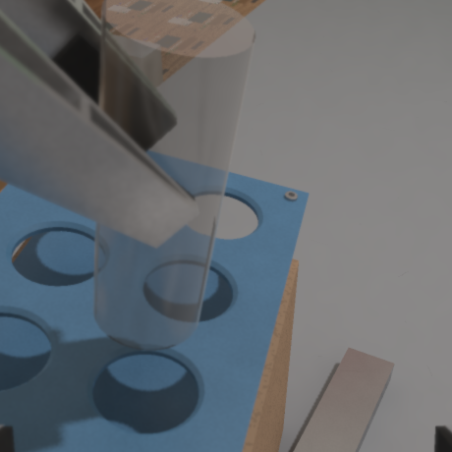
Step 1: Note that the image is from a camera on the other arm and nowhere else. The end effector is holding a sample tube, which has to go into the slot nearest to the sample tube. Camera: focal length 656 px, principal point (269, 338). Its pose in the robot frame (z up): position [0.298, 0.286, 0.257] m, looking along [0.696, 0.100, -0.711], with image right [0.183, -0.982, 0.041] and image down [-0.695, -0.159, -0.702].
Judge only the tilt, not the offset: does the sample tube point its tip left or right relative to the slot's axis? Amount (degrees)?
Left, 1.9°
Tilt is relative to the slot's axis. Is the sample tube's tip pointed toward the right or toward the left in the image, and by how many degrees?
Toward the left, 1.9°
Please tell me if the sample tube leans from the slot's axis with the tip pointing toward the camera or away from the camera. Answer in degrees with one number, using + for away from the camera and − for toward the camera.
0.5
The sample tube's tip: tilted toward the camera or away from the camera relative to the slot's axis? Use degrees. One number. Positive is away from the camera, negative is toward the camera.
0.5
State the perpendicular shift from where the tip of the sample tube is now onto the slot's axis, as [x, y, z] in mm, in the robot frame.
[-4.8, -2.4, -0.3]
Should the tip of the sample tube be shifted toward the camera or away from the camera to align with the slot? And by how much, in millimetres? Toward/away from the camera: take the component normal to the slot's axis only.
Toward, 5.3 mm
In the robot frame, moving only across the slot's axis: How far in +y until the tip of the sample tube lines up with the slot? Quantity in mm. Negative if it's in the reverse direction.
-2.4
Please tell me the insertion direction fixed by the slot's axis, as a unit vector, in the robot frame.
[0.00, 0.14, -0.99]
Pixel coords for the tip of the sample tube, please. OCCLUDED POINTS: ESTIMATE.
(146, 313)
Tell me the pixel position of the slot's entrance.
(146, 386)
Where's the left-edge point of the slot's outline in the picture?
(92, 384)
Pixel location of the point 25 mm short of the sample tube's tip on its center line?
(157, 223)
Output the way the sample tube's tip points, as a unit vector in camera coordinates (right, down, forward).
[-0.21, 0.66, 0.72]
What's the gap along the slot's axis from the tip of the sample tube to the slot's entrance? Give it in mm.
18.9 mm
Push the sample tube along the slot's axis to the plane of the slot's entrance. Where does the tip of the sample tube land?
(143, 369)
